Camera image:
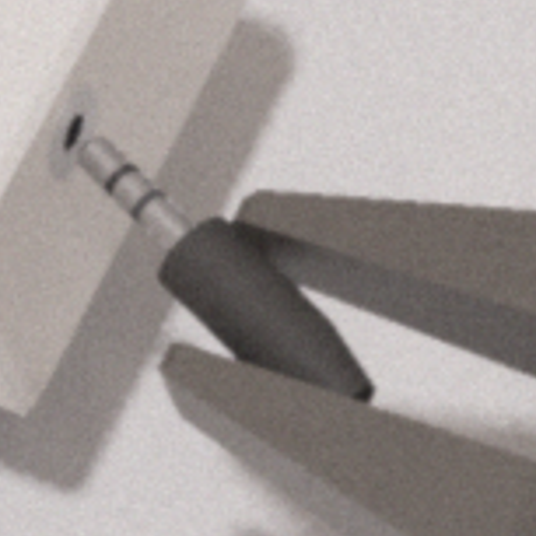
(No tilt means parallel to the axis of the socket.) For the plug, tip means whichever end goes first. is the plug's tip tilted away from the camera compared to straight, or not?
yes

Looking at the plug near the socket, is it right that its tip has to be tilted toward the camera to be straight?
Yes

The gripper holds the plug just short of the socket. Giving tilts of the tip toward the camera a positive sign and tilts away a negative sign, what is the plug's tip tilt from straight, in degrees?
-9°

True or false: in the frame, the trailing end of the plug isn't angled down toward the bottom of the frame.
False

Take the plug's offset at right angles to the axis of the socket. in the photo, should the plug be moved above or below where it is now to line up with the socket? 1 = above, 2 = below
1

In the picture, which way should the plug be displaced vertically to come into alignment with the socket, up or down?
Up

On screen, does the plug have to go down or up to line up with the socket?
Up
